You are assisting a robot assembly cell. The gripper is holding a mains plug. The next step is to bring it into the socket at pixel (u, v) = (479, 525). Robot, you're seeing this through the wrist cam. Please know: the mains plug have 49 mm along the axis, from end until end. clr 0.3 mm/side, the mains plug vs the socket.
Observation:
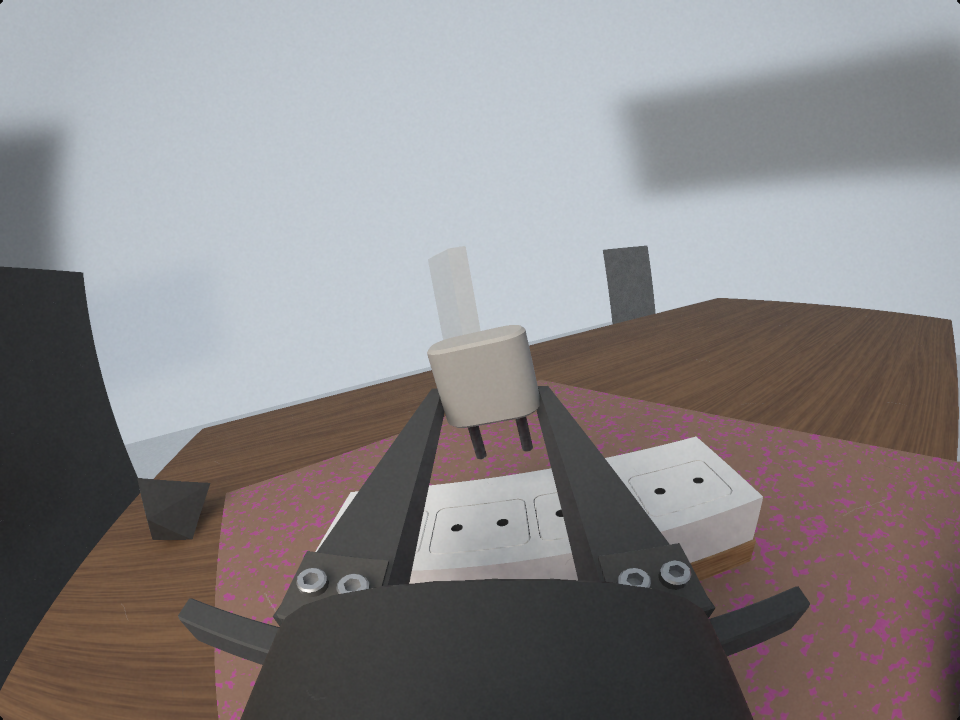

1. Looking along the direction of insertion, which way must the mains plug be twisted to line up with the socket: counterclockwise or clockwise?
counterclockwise
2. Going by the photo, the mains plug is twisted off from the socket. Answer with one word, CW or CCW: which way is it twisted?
CW
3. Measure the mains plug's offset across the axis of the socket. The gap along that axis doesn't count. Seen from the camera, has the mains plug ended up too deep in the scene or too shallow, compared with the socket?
Too deep
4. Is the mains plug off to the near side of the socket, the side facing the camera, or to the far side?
far
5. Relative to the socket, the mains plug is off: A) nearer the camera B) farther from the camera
B
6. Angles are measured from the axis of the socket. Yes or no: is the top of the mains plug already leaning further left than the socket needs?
yes
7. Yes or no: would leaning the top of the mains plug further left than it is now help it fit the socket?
no
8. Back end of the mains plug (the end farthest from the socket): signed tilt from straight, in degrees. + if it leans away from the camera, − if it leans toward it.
-3°
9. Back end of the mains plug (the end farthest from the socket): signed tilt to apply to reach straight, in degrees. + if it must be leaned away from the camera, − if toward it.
3°
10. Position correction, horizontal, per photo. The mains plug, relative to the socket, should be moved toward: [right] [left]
Left
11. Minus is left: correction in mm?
-15.6 mm
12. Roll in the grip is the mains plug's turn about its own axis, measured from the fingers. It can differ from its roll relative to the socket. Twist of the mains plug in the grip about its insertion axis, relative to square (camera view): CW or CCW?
CW
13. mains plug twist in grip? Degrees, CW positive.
+5°
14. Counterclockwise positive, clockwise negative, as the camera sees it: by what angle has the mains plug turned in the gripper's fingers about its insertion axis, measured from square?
-5°
